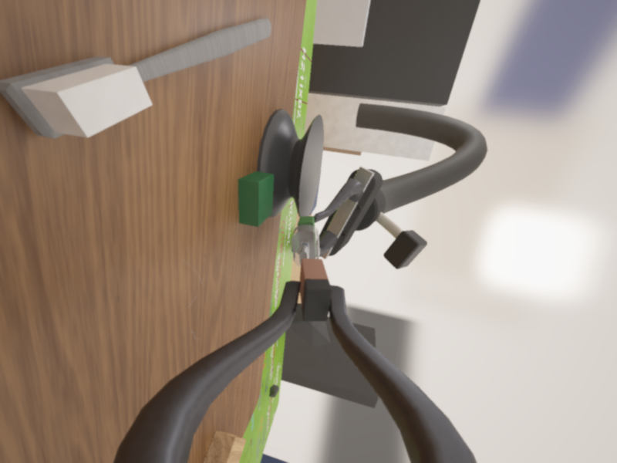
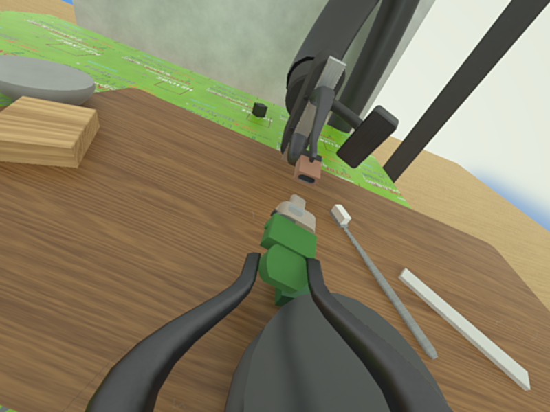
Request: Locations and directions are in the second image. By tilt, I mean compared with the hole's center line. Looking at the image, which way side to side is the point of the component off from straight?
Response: Right
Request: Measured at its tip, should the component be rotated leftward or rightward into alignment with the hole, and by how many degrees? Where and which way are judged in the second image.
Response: Leftward, 2°
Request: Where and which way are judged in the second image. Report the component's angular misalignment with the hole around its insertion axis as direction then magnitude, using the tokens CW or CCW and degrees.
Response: CW 9
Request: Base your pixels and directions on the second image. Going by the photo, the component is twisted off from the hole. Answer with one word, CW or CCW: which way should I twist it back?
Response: CCW
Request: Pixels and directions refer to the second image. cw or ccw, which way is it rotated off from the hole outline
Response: cw
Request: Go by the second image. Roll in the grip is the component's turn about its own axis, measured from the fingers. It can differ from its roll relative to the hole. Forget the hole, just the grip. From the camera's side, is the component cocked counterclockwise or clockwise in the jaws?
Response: clockwise
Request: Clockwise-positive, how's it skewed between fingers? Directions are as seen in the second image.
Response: +28°
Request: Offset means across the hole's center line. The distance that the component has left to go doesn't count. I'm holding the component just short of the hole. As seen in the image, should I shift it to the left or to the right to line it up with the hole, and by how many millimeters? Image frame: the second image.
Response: To the right, 4 mm
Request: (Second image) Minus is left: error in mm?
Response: -4 mm
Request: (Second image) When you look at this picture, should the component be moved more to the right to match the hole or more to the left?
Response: right
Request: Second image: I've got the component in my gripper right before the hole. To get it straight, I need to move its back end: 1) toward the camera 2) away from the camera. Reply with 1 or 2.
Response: 2
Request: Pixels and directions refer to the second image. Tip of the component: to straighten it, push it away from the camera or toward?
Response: Toward
